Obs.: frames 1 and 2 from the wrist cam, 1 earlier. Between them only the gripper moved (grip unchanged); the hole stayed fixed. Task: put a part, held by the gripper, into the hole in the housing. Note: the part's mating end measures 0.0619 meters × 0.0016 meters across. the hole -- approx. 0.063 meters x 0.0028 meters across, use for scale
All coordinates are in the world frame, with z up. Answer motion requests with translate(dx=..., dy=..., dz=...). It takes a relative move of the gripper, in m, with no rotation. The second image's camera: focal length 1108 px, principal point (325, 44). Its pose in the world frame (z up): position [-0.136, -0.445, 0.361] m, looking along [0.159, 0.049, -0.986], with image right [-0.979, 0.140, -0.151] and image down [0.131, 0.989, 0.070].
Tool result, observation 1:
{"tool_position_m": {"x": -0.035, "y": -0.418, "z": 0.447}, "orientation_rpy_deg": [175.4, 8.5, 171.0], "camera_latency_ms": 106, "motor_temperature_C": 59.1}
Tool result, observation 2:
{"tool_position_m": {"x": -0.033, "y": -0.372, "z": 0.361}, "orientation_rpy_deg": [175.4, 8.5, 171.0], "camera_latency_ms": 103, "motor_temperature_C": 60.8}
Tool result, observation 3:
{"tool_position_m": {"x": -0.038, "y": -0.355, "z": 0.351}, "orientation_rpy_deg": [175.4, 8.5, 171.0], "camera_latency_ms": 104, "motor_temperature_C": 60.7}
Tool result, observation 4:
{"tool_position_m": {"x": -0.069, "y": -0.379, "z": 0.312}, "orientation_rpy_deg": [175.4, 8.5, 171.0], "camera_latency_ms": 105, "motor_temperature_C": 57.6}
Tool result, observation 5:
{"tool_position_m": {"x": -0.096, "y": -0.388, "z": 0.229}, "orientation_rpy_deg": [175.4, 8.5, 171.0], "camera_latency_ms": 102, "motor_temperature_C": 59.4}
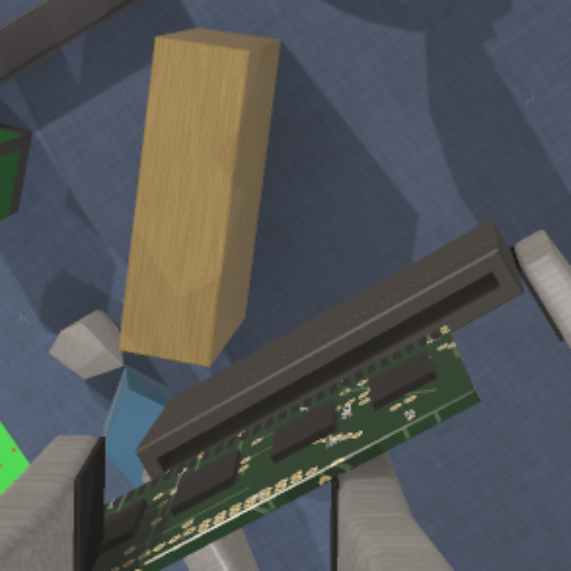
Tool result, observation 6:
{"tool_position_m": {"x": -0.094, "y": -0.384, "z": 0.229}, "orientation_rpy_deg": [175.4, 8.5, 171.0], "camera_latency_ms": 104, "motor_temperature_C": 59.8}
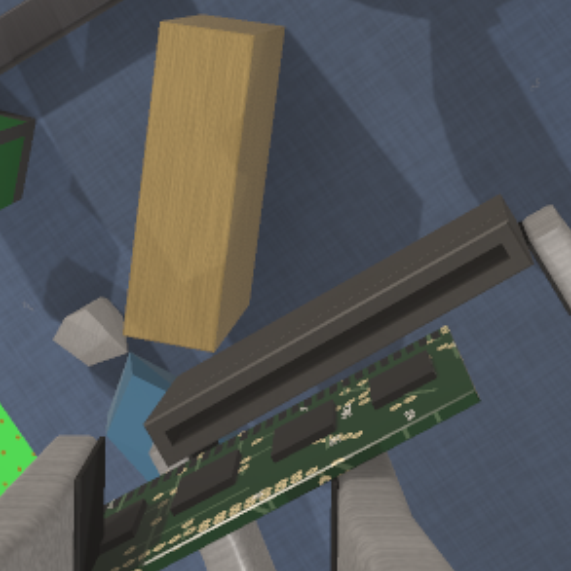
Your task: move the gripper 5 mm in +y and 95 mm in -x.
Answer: translate(dx=-0.095, dy=0.005, dz=0.000)

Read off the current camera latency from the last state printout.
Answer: 104 ms

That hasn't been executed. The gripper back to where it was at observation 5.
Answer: translate(dx=-0.002, dy=-0.004, dz=0.000)
